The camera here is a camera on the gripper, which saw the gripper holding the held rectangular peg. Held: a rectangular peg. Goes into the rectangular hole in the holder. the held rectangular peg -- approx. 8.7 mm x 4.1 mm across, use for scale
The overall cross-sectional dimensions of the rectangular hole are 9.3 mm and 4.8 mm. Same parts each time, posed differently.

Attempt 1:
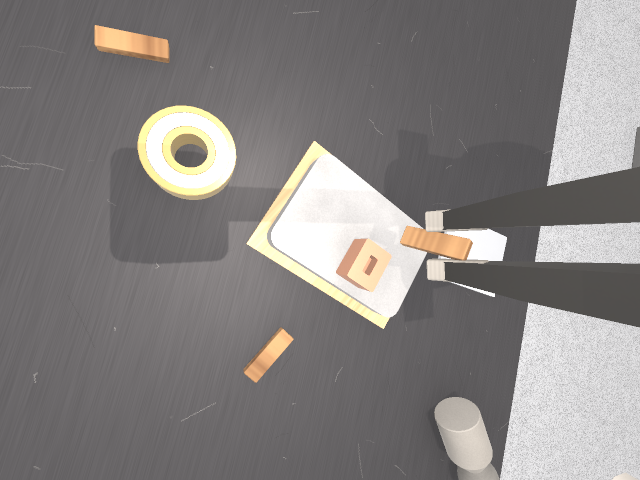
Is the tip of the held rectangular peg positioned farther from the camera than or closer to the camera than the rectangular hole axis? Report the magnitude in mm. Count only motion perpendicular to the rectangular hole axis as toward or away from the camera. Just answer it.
9 mm farther

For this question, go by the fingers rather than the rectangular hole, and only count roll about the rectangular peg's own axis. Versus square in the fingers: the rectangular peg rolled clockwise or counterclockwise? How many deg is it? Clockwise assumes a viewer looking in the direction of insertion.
22.4° clockwise

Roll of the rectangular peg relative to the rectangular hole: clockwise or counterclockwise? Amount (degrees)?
9.6° counterclockwise

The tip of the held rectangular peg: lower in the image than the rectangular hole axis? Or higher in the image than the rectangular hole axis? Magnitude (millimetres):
15 mm higher

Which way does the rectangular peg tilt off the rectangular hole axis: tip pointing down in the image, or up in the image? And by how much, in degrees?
11.8° up

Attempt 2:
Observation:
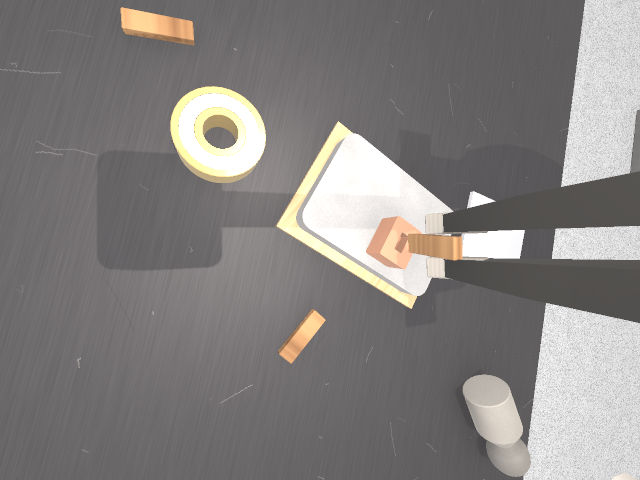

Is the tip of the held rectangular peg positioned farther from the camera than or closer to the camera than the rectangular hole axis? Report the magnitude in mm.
0 mm

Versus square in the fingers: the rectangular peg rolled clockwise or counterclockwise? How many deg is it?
1.9° counterclockwise

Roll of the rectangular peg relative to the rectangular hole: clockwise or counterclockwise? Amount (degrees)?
34.5° counterclockwise

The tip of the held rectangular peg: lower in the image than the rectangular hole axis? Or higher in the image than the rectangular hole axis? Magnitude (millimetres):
0 mm

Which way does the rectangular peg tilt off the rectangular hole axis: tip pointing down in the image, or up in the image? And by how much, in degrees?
4.1° up

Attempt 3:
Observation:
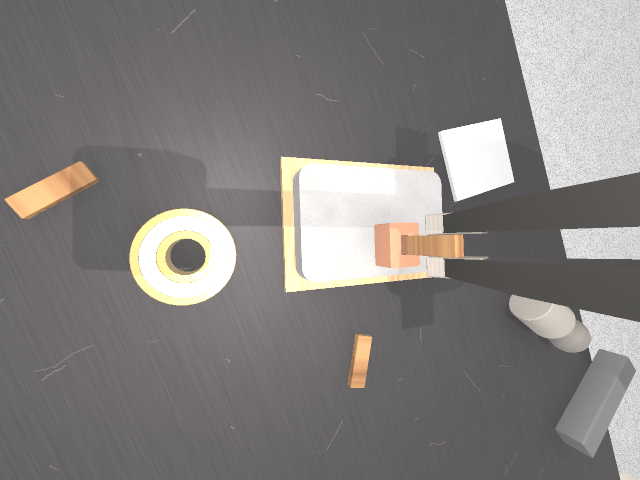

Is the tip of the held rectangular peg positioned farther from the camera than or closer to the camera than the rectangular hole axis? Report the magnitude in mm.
0 mm

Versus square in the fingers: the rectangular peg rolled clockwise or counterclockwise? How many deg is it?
0.0°

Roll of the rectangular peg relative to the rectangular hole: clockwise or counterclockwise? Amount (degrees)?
0.0°

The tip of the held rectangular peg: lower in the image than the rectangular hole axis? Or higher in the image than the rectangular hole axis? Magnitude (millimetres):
0 mm

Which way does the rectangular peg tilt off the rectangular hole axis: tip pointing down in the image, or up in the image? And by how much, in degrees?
0.0°

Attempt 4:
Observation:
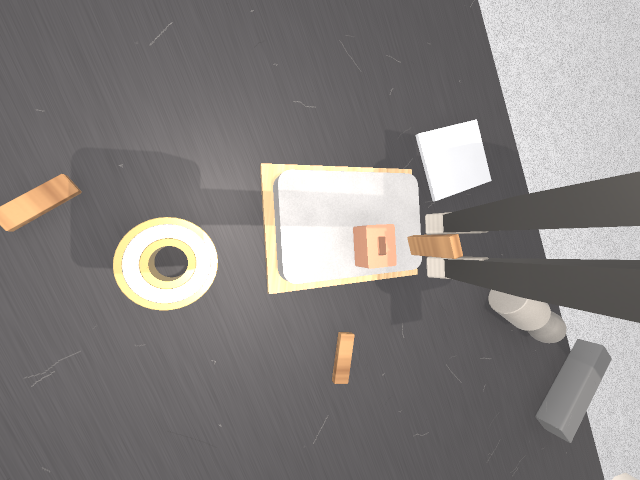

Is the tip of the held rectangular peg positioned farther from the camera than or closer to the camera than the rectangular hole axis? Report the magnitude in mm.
8 mm farther

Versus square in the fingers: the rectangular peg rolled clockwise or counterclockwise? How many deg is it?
13.0° counterclockwise

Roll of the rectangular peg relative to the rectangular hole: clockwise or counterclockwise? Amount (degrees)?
11.5° counterclockwise

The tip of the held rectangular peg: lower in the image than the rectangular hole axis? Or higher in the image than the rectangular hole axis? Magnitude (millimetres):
1 mm higher

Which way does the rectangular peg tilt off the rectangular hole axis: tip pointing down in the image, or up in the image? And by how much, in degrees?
0.6° up

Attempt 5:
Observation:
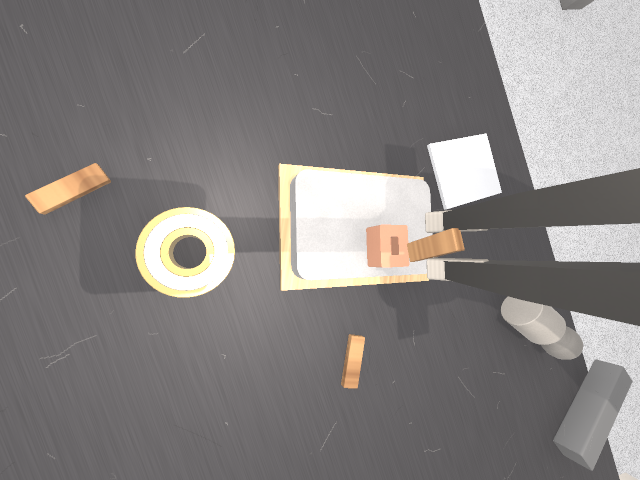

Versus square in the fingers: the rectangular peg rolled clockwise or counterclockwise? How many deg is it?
0.0°

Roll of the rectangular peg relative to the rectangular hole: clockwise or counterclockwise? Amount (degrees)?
1.8° counterclockwise

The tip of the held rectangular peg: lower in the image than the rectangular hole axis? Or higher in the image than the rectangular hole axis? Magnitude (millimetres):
4 mm lower

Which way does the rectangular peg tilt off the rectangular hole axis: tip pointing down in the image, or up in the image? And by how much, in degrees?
9.3° down
